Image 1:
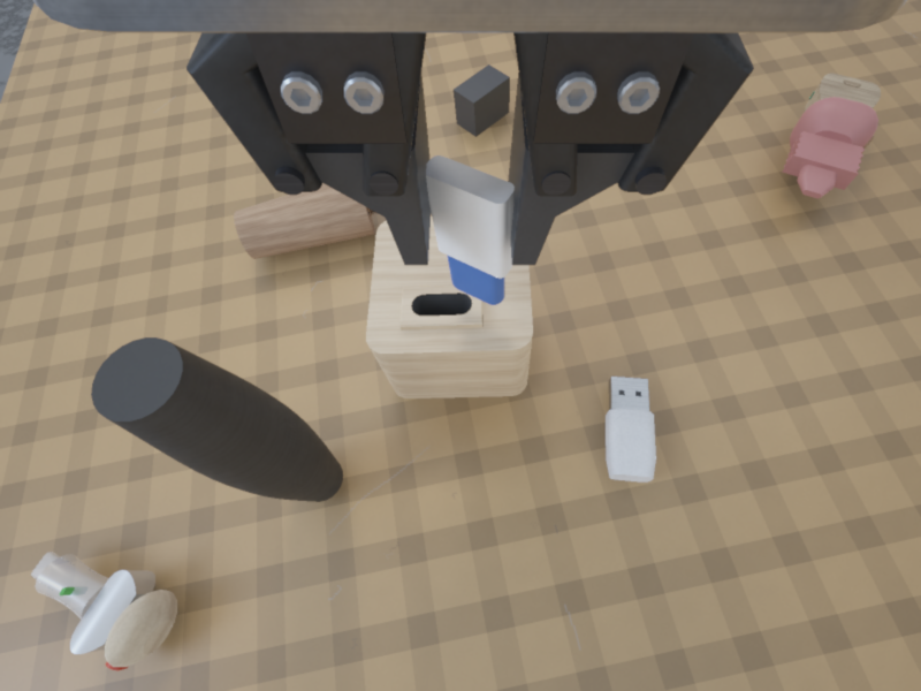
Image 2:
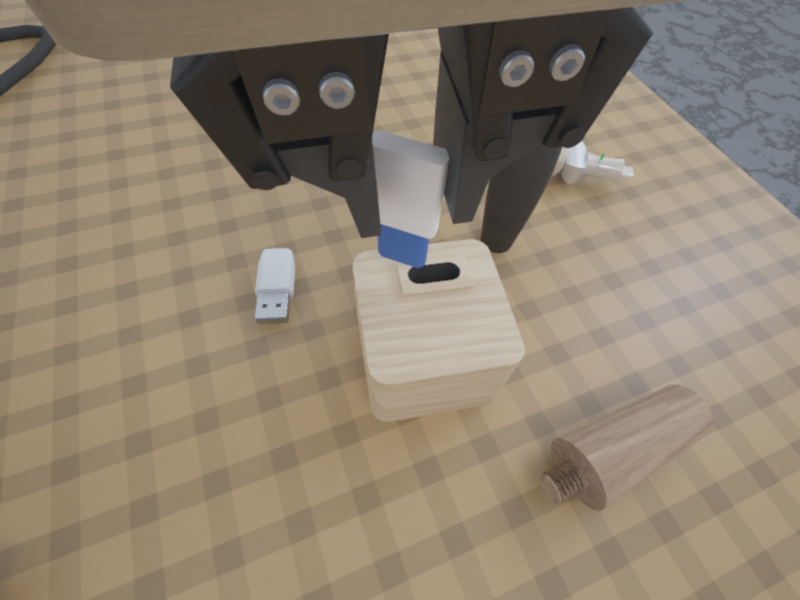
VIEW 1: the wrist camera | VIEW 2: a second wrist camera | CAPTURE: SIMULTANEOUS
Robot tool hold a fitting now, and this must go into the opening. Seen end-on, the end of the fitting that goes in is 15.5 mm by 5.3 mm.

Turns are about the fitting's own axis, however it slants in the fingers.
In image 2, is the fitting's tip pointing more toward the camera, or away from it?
away
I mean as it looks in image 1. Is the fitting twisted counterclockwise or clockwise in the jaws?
clockwise
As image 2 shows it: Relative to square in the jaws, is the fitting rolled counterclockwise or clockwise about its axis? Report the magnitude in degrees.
clockwise, 31 deg
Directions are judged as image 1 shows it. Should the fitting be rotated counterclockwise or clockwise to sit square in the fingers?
counterclockwise
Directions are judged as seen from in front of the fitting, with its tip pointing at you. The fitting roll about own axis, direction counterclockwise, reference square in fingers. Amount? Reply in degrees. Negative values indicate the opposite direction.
+31
